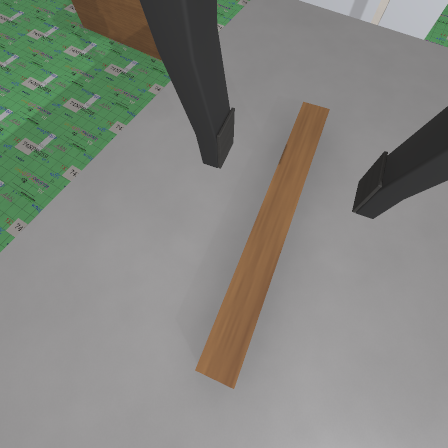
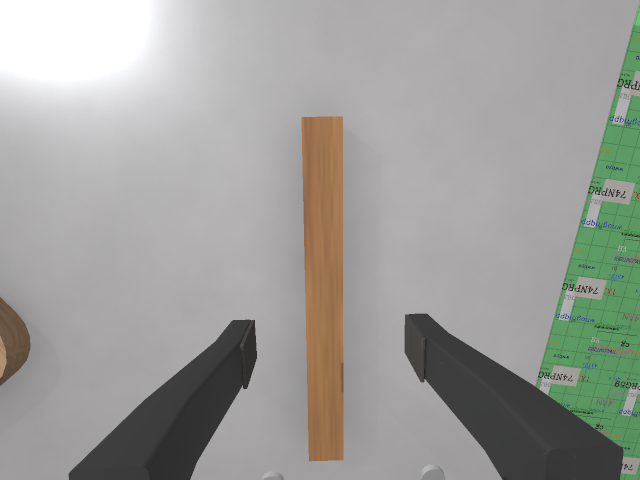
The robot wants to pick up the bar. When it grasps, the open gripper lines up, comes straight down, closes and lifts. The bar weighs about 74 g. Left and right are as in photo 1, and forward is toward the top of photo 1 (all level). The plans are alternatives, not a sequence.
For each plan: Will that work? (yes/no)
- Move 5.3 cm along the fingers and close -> yes
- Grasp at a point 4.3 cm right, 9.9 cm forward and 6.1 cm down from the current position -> yes
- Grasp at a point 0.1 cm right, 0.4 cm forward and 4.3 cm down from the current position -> no
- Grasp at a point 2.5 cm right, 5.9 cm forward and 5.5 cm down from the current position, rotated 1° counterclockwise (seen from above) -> yes
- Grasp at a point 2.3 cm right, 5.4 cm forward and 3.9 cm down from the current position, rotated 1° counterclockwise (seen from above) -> no
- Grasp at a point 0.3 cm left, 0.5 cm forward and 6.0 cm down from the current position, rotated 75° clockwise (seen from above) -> no
